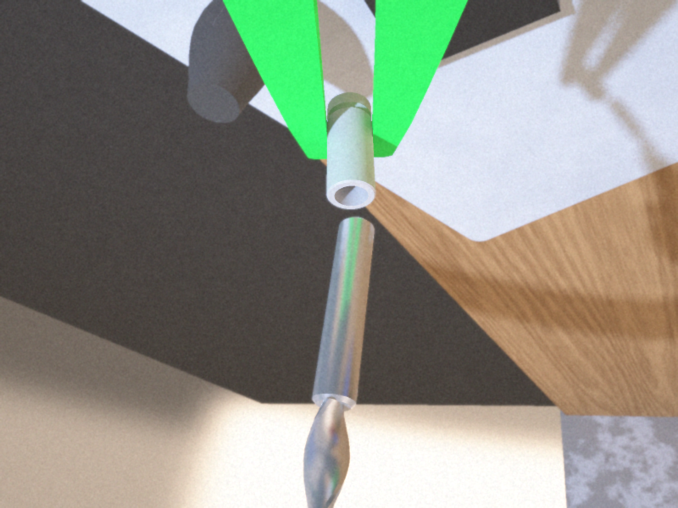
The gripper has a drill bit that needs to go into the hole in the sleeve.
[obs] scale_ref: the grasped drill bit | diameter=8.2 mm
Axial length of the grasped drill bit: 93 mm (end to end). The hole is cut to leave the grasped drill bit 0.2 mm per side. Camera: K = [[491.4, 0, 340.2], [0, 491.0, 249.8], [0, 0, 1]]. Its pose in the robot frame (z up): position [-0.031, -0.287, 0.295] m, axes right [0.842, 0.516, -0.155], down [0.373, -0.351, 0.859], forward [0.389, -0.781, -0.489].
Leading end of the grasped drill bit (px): [357, 225]
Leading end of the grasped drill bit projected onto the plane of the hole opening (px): [355, 186]
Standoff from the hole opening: 11.2 mm
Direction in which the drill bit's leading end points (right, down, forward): [0.12, -0.81, 0.57]
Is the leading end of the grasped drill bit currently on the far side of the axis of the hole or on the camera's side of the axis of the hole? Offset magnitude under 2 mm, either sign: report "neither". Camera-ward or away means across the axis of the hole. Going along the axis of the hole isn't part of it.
Camera's side
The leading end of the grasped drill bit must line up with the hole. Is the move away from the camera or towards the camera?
Away
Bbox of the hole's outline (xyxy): [334, 185, 368, 205]
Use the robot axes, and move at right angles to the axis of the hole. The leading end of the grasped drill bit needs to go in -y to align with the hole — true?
Yes
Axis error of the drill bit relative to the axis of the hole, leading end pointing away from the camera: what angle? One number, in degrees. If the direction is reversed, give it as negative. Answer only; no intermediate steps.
6
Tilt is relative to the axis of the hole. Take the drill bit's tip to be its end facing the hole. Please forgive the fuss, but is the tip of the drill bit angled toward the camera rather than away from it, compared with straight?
No
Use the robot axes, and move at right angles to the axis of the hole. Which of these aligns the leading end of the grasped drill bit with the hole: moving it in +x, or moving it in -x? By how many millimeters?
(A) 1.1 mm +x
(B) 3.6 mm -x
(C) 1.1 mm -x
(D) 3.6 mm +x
A
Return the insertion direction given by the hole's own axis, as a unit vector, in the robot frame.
[-0.14, -0.08, -0.99]
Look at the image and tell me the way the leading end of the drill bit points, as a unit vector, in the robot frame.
[0.02, -0.09, -1.00]
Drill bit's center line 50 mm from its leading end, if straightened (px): [364, 459]
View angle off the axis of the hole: 54°
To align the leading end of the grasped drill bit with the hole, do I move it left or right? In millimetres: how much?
Left, 1.2 mm
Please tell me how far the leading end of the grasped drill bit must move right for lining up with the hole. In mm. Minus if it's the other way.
-1.2
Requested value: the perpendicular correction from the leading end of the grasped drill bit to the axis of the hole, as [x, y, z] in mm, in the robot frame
[1.1, -3.8, 0.2]
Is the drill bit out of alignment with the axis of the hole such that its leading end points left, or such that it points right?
Right
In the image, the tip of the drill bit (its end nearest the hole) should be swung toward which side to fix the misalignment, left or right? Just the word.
left
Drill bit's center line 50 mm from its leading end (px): [327, 452]
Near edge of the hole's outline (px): [351, 185]
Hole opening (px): [351, 196]
